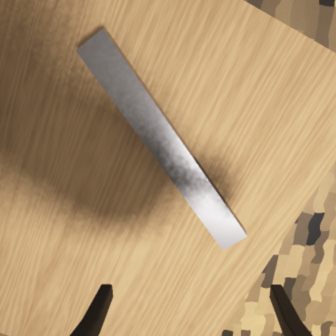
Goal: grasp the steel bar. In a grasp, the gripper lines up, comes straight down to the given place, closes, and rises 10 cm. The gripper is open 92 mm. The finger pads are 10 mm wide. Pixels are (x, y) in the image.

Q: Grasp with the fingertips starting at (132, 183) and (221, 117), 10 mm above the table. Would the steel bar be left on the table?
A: No.
